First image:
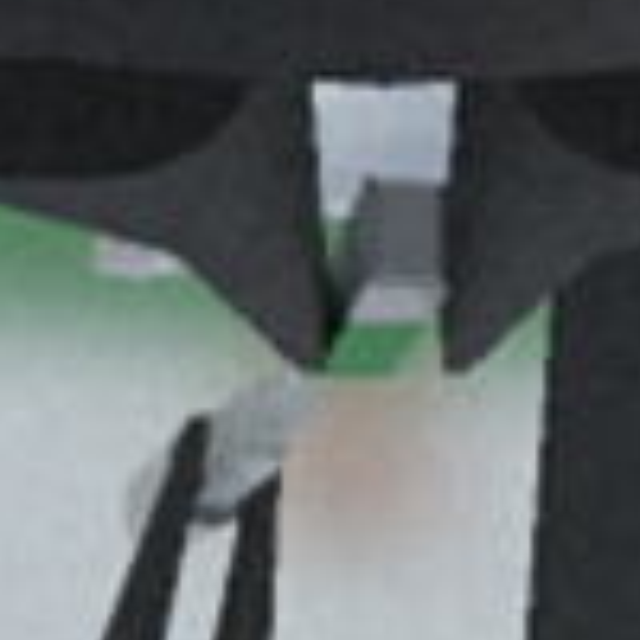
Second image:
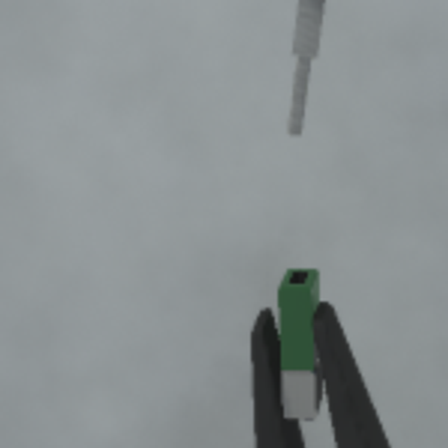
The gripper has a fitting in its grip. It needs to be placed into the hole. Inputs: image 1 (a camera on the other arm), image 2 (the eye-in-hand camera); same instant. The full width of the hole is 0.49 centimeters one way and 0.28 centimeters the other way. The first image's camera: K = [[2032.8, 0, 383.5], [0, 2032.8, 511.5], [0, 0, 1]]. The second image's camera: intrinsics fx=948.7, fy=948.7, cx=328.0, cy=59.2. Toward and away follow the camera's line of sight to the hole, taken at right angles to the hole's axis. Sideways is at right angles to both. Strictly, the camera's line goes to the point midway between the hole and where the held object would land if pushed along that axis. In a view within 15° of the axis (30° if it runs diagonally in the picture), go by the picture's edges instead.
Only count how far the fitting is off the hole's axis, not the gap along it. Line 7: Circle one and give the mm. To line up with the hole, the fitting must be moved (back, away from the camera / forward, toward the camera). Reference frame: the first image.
Forward, toward the camera, 1.9 mm
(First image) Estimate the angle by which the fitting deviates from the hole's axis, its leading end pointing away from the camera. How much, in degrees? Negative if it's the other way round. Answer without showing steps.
5
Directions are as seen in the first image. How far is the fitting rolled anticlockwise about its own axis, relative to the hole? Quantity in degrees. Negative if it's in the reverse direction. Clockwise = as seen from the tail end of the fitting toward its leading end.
9
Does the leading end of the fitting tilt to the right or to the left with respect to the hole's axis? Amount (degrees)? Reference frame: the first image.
right, 8°
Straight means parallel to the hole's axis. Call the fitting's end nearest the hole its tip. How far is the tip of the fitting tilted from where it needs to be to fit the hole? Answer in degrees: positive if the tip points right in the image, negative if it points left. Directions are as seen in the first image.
+8°
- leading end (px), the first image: (314, 382)
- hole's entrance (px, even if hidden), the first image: (354, 329)
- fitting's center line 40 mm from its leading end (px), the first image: (204, 475)
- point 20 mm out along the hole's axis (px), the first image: (319, 393)
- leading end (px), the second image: (294, 131)
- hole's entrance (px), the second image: (298, 277)
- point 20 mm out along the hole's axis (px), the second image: (293, 160)
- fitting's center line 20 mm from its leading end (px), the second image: (310, 10)
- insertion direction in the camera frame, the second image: [0.03, 0.98, 0.21]
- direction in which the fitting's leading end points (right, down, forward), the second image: [-0.13, 0.96, 0.24]
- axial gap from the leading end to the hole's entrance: 24.2 mm
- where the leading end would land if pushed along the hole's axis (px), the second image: (300, 272)
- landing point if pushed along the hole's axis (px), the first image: (355, 304)
